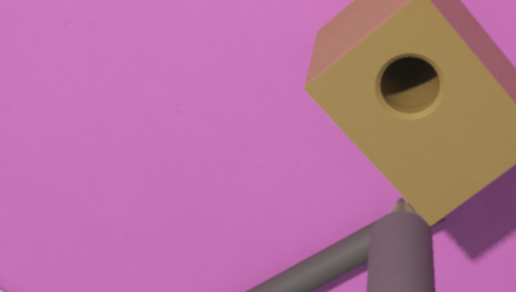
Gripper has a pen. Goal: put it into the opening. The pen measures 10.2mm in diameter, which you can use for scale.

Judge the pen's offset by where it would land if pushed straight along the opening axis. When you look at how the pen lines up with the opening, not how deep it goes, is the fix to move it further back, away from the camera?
Yes
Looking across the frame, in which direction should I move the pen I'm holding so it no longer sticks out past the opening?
To the right.
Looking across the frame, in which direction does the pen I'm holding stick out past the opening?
To the left.
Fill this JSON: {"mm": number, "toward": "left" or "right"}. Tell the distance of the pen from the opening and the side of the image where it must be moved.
{"mm": 3, "toward": "right"}
